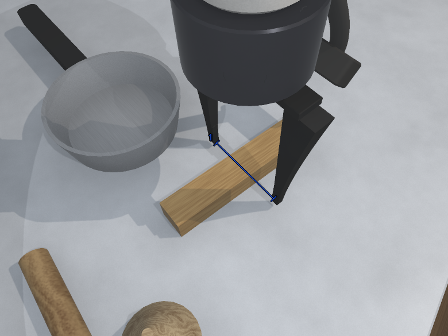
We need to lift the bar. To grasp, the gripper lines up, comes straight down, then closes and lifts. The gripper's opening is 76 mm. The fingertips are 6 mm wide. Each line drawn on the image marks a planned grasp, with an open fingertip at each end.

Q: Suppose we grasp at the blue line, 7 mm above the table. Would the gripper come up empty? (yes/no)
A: no
